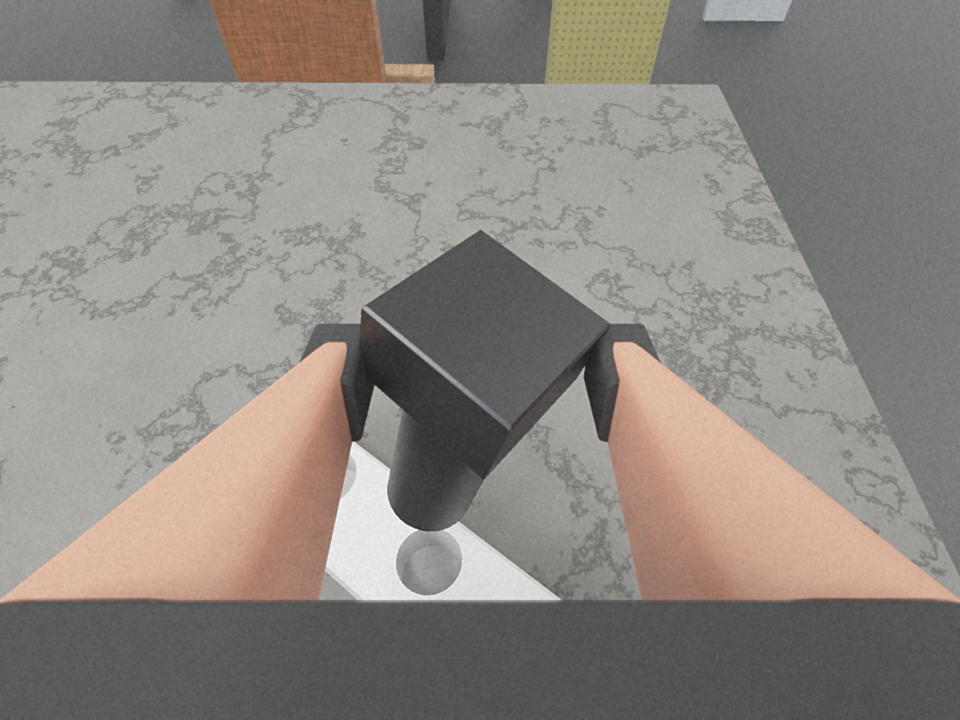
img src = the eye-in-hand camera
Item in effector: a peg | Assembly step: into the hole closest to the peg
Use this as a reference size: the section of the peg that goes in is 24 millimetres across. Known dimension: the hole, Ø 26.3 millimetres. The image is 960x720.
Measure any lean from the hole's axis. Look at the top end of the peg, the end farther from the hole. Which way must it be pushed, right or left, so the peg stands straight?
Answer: Left

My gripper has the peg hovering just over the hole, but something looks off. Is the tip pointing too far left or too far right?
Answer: Too far left.

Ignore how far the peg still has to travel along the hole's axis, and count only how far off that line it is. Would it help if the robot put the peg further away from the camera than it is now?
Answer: Yes

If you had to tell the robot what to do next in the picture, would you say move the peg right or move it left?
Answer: I'd say move it left.

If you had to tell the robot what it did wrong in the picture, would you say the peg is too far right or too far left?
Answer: I'd say it's too far right.
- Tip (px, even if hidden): (428, 492)
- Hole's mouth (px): (429, 560)
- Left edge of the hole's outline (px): (396, 569)
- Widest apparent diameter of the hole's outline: 69 px
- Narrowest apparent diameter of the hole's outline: 65 px
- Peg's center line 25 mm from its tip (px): (443, 452)
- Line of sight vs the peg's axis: 24°
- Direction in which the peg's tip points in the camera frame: [-0.22, 0.58, 0.78]
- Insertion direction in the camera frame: [0.00, 0.59, 0.81]
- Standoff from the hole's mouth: 73.1 mm
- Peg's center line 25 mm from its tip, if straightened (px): (421, 452)
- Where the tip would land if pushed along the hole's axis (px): (443, 565)
